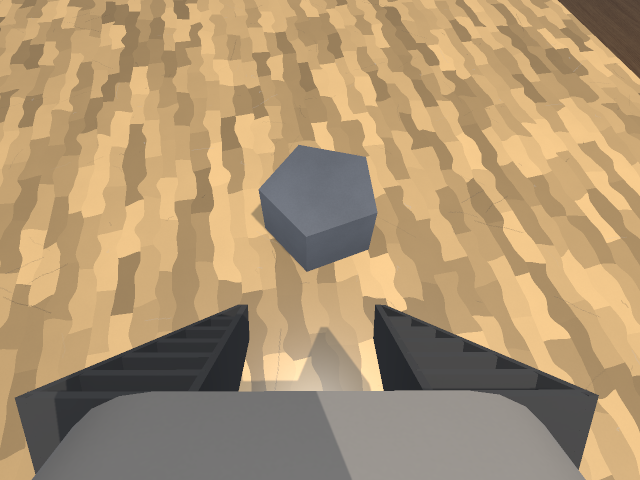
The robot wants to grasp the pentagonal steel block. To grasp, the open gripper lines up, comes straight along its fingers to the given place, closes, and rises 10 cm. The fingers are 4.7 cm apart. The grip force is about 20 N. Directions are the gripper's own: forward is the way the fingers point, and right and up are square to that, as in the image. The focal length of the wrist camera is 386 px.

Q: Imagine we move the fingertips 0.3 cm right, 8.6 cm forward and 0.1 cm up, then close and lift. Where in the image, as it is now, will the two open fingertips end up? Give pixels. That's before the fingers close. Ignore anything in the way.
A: [276, 247] and [356, 247]

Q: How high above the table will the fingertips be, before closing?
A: 1.6 cm

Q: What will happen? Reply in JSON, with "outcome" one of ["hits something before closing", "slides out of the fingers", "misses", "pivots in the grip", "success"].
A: {"outcome": "hits something before closing"}

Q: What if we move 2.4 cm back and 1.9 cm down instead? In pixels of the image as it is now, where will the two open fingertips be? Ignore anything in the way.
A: [240, 407] and [381, 407]

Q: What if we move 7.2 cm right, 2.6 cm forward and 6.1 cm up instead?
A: [434, 151] and [551, 152]
